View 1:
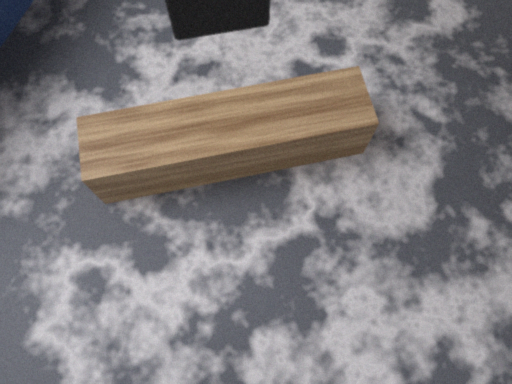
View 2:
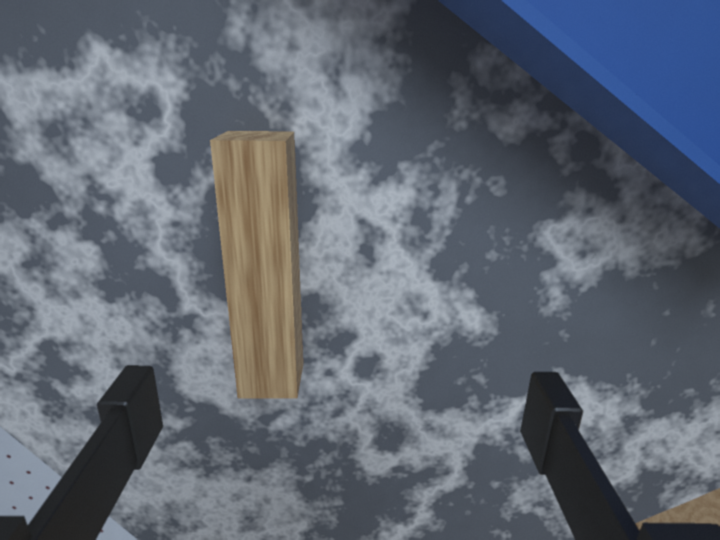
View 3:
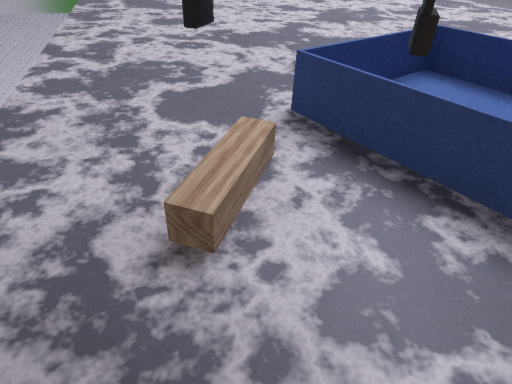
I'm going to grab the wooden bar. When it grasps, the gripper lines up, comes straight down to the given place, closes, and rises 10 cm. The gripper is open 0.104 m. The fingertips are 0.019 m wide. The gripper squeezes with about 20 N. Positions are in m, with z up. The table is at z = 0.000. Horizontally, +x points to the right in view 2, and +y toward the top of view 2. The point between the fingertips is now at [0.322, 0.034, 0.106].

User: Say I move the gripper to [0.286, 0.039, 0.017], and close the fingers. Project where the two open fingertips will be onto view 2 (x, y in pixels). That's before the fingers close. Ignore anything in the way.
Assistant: [150, 263] and [383, 268]

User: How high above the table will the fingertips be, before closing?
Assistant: 0.017 m

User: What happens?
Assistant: It's held firmly, and lifts cleanly.
